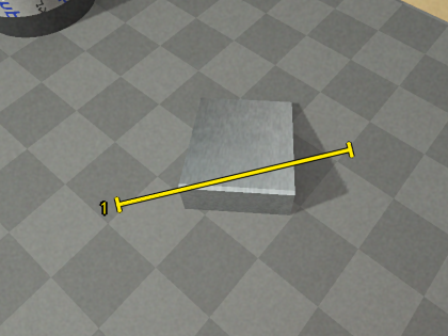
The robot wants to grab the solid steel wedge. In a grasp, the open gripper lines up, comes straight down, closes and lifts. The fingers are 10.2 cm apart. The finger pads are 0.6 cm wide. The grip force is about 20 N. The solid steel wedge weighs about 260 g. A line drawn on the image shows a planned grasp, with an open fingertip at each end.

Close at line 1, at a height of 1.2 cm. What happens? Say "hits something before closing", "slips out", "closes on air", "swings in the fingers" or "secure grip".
secure grip
